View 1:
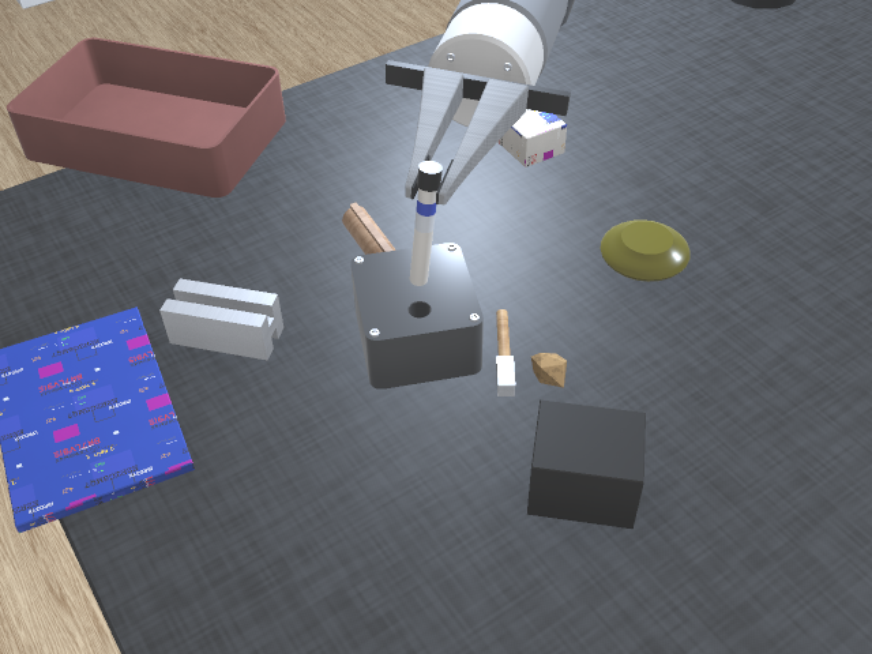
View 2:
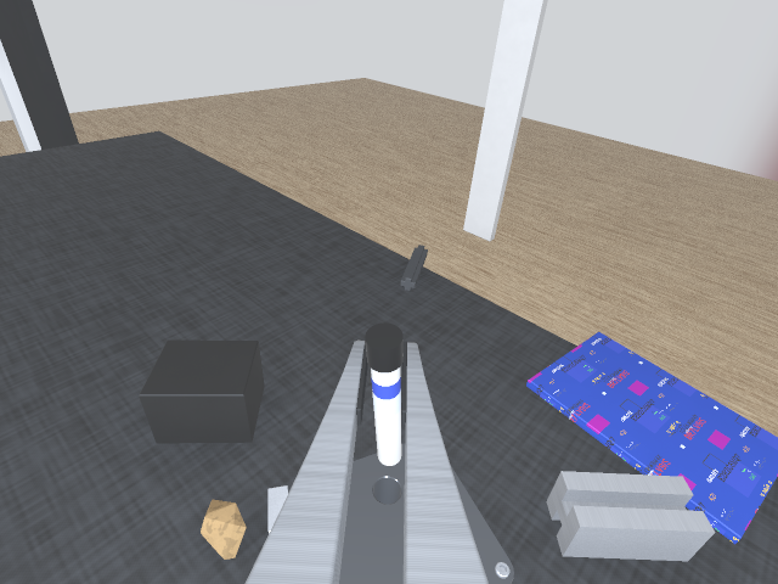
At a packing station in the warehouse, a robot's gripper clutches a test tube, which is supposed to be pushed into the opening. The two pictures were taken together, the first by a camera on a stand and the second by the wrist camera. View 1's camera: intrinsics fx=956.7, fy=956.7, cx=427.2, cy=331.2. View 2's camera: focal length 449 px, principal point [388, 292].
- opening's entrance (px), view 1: [419, 309]
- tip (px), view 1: [418, 280]
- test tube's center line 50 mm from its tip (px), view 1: [426, 206]
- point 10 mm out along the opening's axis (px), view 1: [418, 296]
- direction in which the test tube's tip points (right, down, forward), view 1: [-0.09, 0.75, 0.66]
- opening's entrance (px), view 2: [387, 489]
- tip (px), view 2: [389, 455]
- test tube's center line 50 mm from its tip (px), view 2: [386, 382]
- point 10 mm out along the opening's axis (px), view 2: [388, 477]
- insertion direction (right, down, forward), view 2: [-0.07, 0.82, 0.57]
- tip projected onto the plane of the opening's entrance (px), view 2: [386, 487]
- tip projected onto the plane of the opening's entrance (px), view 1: [419, 311]
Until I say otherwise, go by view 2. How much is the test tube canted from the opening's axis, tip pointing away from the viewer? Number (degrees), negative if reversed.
6
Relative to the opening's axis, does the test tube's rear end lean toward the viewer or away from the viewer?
toward
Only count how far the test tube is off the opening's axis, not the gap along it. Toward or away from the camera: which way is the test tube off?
Away from the camera
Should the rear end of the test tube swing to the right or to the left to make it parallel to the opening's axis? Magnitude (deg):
right, 5 degrees
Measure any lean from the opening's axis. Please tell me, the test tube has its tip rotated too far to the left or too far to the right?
Too far to the right.
